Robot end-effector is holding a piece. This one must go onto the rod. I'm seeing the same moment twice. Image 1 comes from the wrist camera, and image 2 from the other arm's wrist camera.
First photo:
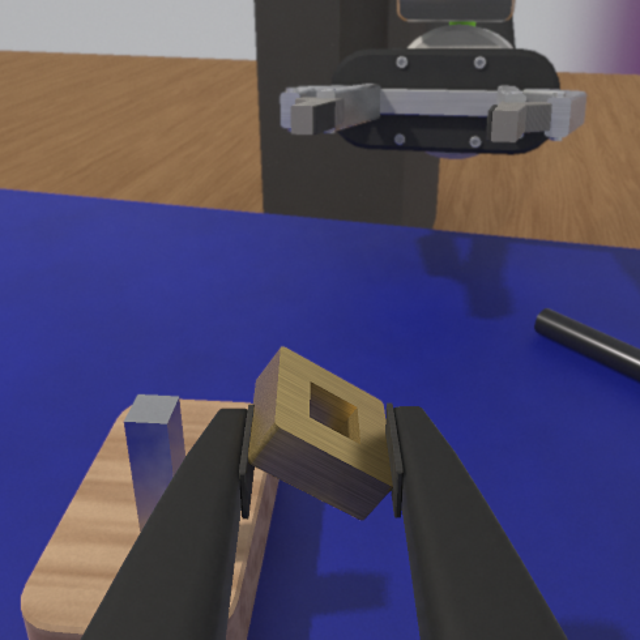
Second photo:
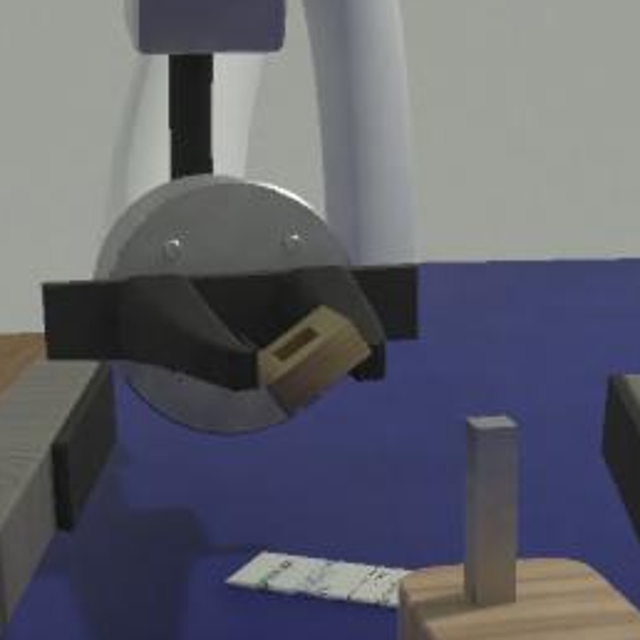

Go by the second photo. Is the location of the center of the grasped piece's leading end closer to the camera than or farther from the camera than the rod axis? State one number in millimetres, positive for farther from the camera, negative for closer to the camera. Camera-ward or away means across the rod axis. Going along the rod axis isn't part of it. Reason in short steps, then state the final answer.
The second photo: bottom at (317, 374), rod at (491, 421)
The first photo: bottom at (306, 446), rod at (152, 408)
Let g be the gap along the axis, d the offset away from the second photo's camera, and s the offset to the right in the second photo
s ≈ -37.7 mm
In the second photo it looks 10.0 mm out along the axis: 0.97 g + 0.25 d + 0.02 s = 10.0
In the first photo it looks -11.0 mm out along the axis: 0.81 g - 0.48 d + 0.34 s = -11.0
Solving: g = 8.4 mm, d = 10.4 mm
So: 10.4
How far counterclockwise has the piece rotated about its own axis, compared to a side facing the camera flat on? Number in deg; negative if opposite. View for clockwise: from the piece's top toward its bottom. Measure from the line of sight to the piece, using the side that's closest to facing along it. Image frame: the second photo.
5
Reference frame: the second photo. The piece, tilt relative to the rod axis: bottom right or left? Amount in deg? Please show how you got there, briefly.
Bottom at (317, 374)
10 mm back along its center line: (292, 339)
If it were straight, that would be at (317, 330)
The difference has a component of 23.9 px left
At about 4.54 px/mm, that's 23.9 / 4.54 = 5.3 mm
Its top leans asin(5.3 / 10) = 32° that way, so its bottom points right
So: 32° right
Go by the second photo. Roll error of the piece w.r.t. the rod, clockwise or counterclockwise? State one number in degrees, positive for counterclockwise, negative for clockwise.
6
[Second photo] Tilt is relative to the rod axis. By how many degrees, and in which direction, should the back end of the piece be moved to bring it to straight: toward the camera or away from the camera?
13°, away from the camera
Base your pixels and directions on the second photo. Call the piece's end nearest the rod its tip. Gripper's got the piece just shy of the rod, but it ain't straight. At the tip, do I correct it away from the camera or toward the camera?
Toward
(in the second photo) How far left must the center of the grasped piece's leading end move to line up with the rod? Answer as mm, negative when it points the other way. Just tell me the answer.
-37.7
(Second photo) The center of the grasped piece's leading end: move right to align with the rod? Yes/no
Yes
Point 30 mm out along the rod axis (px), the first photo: (135, 279)
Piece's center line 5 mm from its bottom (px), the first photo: (322, 427)
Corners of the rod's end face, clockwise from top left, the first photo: (138, 394), (179, 396), (167, 423), (123, 421)
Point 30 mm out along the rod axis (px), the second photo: (493, 282)
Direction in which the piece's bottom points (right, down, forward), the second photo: [0.55, 0.76, 0.34]
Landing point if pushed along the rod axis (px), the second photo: (318, 411)
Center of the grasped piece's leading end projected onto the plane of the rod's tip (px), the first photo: (307, 484)
